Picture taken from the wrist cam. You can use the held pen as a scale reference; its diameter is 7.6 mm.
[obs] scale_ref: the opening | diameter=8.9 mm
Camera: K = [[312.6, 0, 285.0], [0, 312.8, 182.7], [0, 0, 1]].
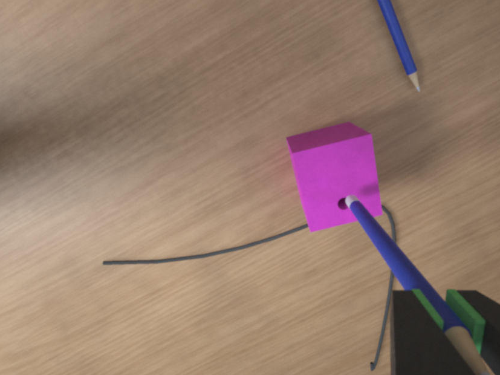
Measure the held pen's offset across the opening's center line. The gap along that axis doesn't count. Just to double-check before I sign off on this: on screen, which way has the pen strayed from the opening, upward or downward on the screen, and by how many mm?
Upward, 6.0 mm

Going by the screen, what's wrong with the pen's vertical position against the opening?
It's high

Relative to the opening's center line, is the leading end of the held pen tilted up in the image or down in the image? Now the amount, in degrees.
down, 7°

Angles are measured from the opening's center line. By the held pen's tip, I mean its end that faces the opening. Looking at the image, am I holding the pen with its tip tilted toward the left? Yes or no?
No

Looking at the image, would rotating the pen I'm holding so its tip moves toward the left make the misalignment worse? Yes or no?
No

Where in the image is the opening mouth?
(344, 203)

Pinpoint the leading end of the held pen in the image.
(351, 200)

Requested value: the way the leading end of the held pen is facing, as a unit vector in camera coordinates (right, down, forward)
[0.00, -0.22, 0.98]

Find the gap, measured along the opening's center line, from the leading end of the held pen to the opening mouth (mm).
8.3 mm

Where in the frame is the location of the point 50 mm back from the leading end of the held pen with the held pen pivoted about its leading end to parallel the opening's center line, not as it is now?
(378, 239)

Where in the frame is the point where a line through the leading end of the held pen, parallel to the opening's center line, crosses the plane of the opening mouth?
(347, 195)
